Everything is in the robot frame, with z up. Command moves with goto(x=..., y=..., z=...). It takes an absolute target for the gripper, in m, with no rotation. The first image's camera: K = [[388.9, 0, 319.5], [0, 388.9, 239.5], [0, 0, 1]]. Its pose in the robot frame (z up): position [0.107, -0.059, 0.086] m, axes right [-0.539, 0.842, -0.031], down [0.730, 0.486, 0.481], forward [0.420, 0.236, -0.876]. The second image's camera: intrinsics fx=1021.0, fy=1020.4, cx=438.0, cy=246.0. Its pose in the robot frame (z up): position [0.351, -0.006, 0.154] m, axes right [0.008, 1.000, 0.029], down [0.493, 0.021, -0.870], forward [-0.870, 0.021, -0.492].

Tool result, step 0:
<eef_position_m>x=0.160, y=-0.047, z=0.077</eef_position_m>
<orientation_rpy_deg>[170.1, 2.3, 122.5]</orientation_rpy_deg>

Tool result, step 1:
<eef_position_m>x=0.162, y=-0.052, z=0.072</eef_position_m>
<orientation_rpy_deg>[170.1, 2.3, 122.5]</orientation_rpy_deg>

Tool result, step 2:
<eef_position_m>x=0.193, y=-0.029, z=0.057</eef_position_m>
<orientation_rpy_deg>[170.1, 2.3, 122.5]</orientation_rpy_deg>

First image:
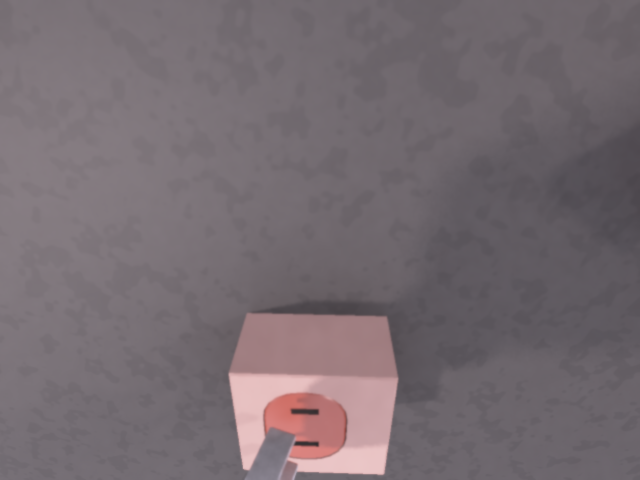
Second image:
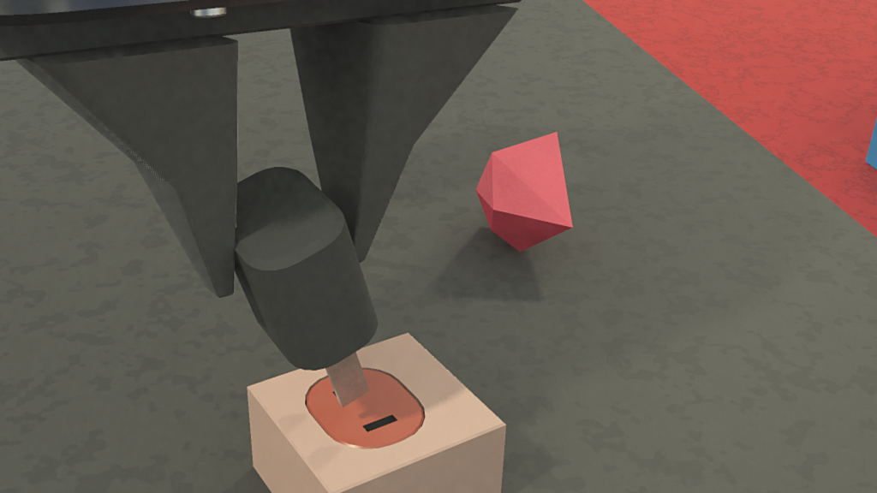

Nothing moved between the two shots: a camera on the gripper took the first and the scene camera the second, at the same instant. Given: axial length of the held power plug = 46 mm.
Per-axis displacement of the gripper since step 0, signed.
x=0.033, y=0.018, z=-0.020
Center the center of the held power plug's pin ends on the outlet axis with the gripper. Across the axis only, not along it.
goto(x=0.193, y=-0.024, z=0.057)
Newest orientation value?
[170.1, 2.3, 122.5]
